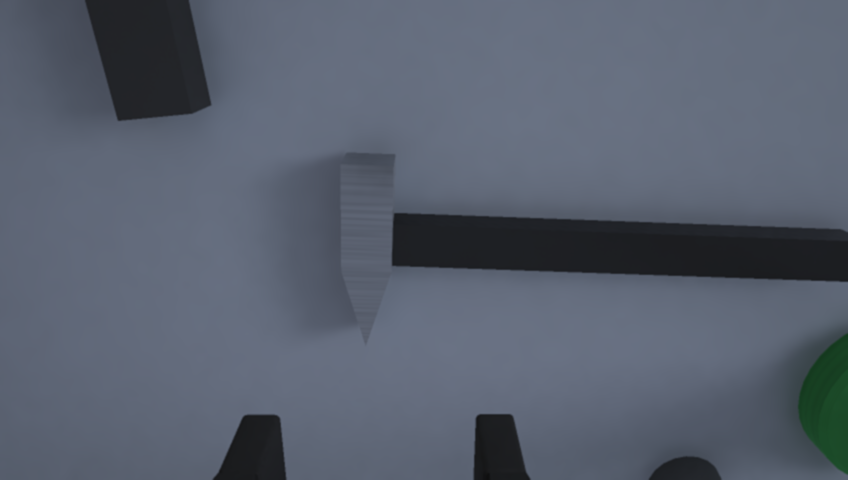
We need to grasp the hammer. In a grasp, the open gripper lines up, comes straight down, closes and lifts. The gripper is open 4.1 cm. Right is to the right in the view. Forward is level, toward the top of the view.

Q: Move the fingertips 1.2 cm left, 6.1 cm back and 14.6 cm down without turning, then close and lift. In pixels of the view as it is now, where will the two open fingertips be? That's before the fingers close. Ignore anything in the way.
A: [333, 343] and [419, 343]

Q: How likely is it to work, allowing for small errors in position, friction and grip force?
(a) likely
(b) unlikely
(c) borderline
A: c

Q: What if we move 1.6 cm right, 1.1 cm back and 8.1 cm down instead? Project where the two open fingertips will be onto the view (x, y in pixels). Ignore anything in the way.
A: [382, 317] and [499, 317]

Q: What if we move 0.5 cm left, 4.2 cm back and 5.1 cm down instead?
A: [311, 444] and [440, 444]

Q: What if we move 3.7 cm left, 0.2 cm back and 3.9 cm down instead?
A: [182, 358] and [330, 358]
